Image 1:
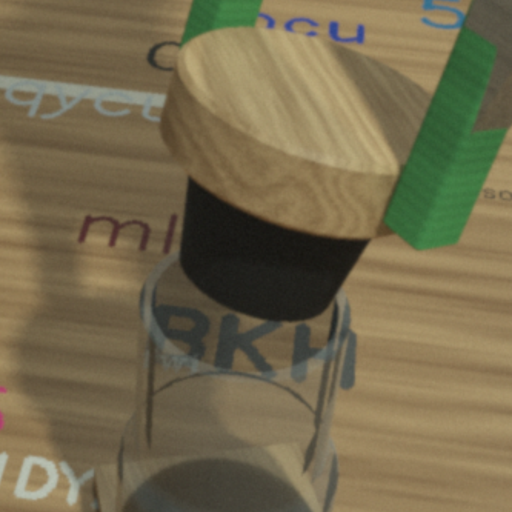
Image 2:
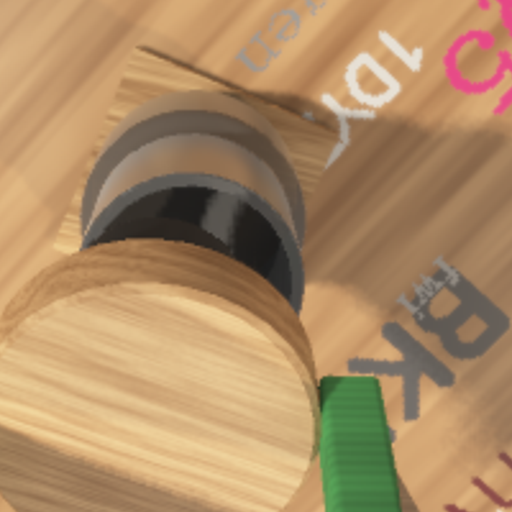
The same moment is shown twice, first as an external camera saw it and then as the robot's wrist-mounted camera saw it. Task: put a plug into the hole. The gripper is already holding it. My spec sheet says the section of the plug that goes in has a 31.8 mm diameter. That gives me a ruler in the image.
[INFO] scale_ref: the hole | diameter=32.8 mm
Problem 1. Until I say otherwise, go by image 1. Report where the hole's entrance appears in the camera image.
[245, 304]

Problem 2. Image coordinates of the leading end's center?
[256, 272]

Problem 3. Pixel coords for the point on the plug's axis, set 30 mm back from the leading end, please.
[311, 114]

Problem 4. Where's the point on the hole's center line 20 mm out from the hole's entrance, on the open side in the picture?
[255, 214]

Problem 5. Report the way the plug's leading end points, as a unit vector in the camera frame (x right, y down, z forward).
[-0.25, 0.83, 0.50]

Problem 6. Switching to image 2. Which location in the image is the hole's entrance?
[189, 285]

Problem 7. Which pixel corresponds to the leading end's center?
[158, 294]

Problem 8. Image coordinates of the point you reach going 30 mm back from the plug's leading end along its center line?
[148, 416]

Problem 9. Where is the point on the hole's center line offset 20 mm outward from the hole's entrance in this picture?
[187, 326]

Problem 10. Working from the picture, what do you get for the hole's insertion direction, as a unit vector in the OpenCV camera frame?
[-0.02, -0.26, 0.97]

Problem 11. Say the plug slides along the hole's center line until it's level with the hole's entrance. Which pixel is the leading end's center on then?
[161, 272]

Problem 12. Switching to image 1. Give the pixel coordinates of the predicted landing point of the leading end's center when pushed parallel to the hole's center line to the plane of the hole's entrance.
[250, 324]

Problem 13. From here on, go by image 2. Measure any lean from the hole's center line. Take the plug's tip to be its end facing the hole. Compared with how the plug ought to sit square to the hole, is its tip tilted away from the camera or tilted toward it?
Toward it

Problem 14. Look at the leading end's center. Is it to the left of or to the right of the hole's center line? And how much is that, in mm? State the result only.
Left, 5 mm

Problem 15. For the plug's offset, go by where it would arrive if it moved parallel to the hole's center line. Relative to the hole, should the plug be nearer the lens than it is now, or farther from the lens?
Farther
